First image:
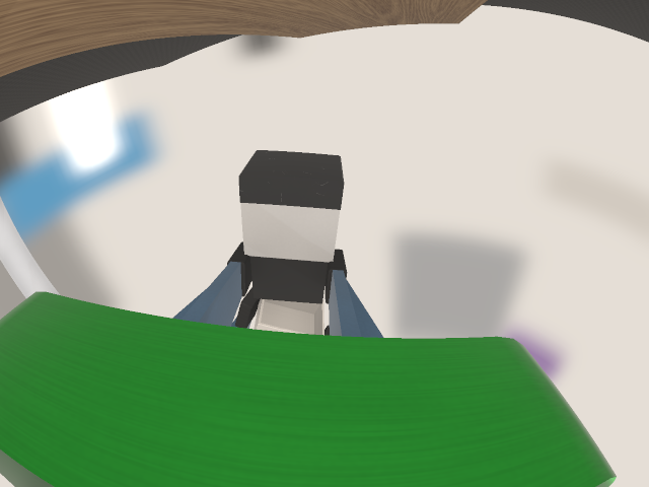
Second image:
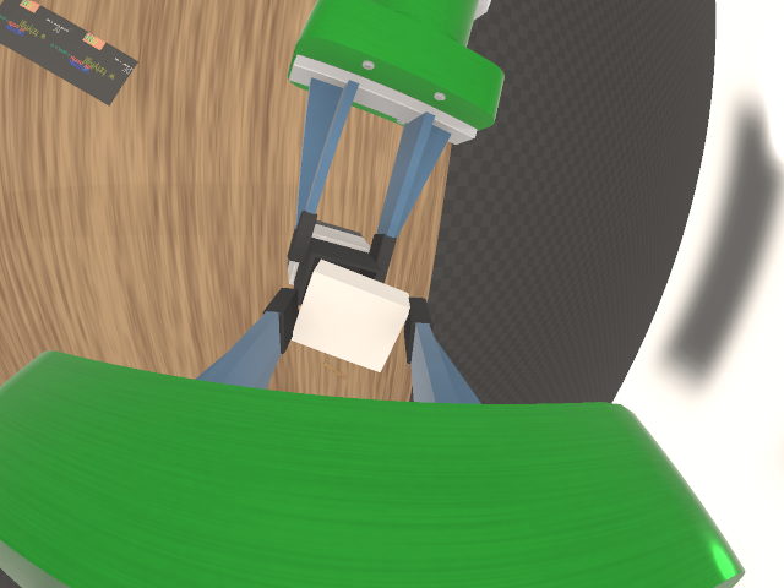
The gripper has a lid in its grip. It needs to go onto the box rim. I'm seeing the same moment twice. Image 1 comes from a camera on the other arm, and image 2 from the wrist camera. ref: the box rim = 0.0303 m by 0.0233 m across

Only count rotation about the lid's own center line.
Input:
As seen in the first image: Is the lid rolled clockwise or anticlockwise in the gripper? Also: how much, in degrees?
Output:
Anticlockwise, 18 degrees
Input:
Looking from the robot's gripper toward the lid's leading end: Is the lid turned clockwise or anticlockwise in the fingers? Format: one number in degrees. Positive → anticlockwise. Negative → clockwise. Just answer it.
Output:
-18
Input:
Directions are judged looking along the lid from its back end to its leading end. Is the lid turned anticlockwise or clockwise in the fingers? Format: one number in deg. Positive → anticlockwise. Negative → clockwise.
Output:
-18
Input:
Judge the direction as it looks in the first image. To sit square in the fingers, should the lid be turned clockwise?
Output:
Yes
